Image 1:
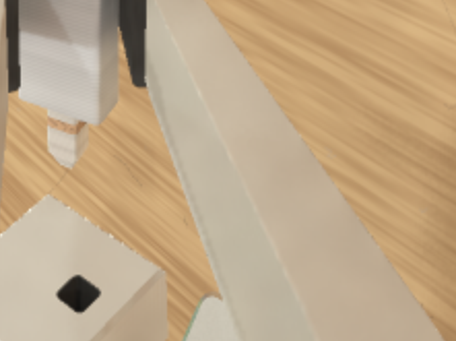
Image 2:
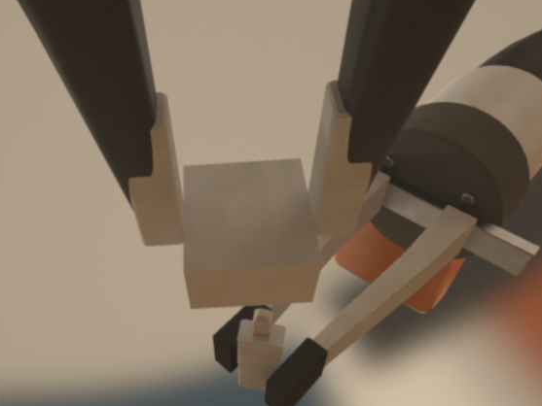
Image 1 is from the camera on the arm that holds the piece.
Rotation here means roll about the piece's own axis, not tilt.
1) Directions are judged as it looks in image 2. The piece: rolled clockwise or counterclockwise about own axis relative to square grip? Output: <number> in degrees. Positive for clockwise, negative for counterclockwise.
-32
